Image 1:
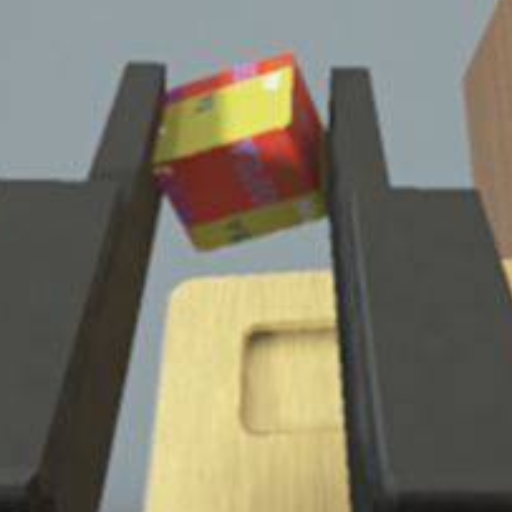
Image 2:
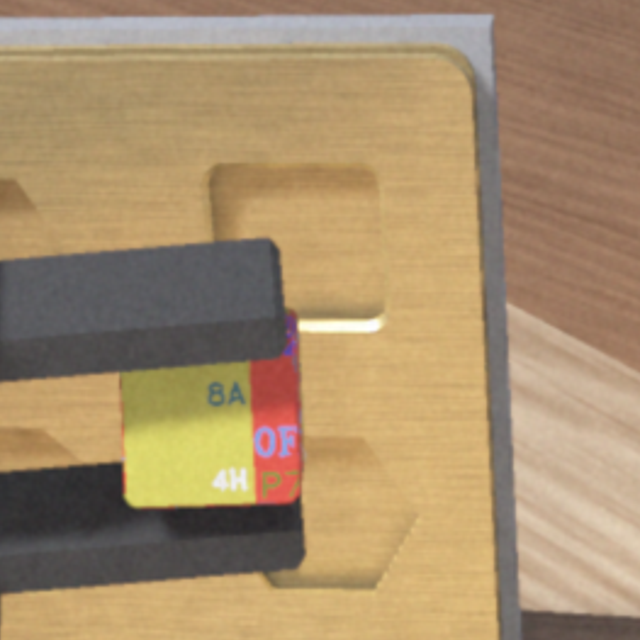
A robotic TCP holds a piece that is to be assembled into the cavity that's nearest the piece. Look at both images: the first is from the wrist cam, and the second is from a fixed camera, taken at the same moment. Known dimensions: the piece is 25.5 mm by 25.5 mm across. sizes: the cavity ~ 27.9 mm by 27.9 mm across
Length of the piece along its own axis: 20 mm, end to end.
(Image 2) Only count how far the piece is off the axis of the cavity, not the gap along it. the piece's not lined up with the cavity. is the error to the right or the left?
to the left

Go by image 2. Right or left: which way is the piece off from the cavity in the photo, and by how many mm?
Left, 4 mm

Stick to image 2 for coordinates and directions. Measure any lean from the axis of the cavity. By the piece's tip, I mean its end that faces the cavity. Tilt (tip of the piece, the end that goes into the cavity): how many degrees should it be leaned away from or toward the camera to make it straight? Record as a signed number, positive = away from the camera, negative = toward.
-18°

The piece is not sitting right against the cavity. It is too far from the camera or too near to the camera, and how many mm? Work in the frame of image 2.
Too near to the camera, by 2 mm.

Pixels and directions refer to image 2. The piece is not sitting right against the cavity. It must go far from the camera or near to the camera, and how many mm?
Far from the camera, by 2 mm.
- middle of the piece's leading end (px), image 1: (265, 193)
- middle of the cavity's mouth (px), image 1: (306, 372)
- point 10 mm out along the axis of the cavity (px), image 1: (303, 345)
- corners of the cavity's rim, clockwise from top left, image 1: (246, 326), (363, 319), (373, 424), (242, 431)
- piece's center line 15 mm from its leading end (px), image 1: (234, 128)
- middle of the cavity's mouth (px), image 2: (296, 247)
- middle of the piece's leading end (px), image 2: (217, 393)
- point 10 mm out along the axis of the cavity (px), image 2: (287, 273)
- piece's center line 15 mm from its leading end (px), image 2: (211, 412)
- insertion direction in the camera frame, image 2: [0.16, -0.48, 0.86]
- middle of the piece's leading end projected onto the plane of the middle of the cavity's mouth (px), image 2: (278, 227)
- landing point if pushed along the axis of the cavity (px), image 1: (291, 383)

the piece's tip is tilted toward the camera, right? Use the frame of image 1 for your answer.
yes

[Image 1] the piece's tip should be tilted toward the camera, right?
no
